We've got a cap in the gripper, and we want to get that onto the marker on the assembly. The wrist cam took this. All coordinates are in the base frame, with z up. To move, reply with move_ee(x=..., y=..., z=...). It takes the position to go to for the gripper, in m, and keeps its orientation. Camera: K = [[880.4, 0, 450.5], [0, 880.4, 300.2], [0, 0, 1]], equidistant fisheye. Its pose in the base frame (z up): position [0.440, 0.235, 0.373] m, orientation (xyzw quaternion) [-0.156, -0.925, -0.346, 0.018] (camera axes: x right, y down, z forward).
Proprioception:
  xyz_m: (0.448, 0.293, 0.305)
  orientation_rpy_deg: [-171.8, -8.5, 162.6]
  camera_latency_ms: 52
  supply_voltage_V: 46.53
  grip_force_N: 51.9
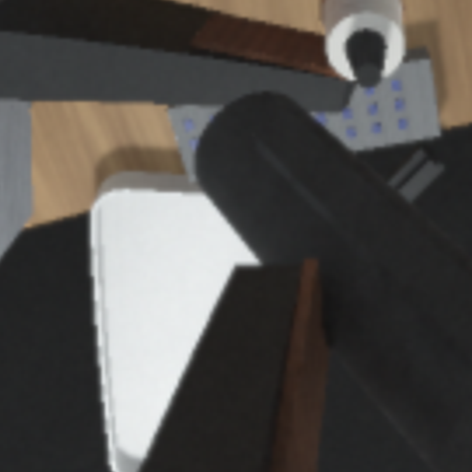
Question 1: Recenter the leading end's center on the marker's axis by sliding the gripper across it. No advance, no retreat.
move_ee(x=0.433, y=0.299, z=0.305)
